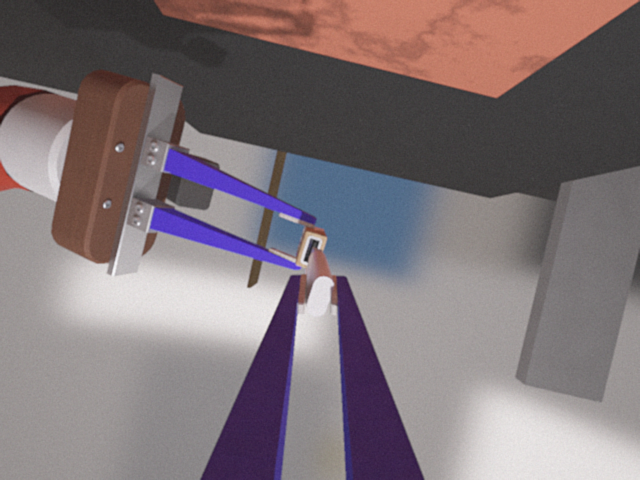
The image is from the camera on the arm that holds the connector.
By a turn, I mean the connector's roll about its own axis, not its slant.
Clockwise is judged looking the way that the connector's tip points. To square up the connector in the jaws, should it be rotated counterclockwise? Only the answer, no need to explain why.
yes
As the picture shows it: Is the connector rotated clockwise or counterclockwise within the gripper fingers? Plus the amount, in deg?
clockwise, 16°
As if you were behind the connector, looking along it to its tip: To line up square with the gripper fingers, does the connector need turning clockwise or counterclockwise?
counterclockwise
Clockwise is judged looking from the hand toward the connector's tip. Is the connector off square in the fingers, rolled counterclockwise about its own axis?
no
